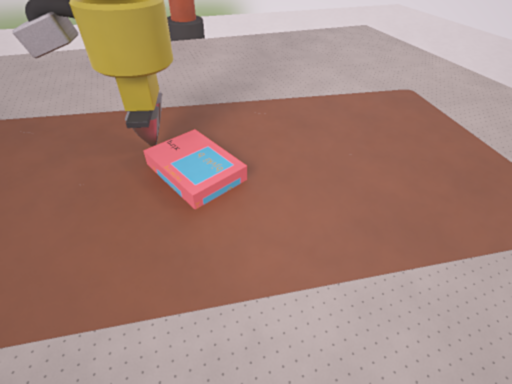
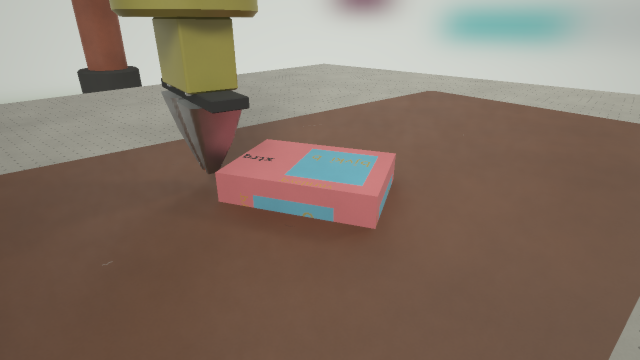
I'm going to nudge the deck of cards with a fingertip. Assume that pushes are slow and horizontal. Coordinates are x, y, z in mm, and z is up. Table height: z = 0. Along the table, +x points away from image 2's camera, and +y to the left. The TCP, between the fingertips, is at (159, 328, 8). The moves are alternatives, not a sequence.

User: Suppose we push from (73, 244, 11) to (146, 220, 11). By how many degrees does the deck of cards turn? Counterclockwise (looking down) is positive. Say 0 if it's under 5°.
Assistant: 41

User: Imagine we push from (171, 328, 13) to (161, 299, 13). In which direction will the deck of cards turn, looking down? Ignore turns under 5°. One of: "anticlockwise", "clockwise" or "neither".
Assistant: neither

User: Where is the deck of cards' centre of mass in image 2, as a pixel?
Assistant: (311, 176)

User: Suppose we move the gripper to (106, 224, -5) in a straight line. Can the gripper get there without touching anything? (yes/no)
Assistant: no

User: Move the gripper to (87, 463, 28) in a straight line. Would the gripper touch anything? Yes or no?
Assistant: No

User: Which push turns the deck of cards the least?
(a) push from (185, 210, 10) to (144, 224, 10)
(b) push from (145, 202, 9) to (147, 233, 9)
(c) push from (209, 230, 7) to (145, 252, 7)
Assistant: (b)

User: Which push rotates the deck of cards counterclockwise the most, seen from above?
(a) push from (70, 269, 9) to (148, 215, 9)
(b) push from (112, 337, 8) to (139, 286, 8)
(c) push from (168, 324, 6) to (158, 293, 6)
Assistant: (a)

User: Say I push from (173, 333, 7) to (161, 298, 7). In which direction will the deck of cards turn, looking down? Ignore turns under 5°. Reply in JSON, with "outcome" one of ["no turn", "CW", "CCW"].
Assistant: {"outcome": "no turn"}

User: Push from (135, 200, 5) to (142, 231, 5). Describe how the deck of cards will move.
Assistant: It slides along with almost no turn.
